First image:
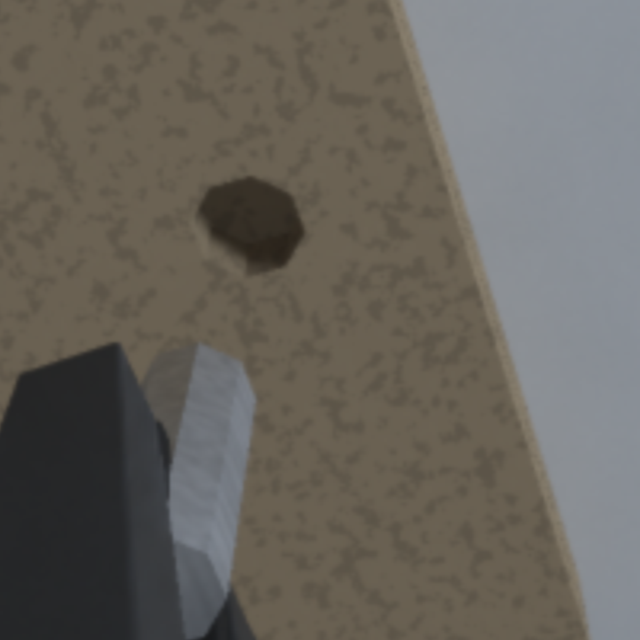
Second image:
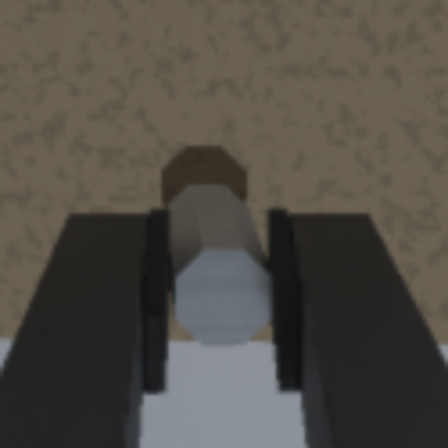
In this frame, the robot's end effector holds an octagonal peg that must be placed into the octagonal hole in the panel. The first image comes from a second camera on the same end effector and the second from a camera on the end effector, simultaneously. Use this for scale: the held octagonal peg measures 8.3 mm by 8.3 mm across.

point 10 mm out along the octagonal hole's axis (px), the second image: (204, 208)
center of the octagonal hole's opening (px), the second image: (204, 187)
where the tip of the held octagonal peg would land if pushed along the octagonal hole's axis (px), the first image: (220, 233)
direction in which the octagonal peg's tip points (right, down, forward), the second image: [-0.05, -0.11, 0.99]
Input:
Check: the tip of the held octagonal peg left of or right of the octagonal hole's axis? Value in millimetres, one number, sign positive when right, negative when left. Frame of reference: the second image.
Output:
+0.2
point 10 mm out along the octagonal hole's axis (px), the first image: (241, 281)
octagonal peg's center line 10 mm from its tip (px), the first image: (181, 465)
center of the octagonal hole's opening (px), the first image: (247, 227)
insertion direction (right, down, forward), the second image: [0.00, -0.11, 0.99]
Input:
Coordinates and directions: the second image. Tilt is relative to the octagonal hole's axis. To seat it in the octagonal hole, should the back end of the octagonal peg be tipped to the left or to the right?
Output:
left
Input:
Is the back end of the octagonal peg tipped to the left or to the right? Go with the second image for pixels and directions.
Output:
right
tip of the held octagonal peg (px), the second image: (206, 225)
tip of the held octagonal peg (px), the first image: (196, 394)
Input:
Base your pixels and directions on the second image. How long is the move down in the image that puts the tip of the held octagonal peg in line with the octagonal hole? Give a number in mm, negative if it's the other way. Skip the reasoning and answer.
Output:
+2.5
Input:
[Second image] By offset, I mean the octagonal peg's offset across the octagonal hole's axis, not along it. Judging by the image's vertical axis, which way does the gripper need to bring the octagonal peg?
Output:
Down
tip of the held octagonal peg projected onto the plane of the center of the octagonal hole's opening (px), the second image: (205, 165)
